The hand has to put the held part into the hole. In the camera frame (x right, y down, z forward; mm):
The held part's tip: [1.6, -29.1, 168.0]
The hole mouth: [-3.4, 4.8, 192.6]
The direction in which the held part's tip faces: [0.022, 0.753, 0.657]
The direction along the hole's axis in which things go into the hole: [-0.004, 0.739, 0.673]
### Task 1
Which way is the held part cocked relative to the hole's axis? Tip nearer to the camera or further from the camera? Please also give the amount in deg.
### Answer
Nearer, 1°

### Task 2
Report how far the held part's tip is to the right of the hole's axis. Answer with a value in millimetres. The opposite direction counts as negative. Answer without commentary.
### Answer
4.8

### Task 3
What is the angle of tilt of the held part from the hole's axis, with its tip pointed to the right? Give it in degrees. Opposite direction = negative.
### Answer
1

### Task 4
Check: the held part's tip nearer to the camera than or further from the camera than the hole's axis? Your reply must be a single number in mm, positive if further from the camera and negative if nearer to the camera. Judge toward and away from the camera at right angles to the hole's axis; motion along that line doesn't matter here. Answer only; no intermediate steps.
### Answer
4.7
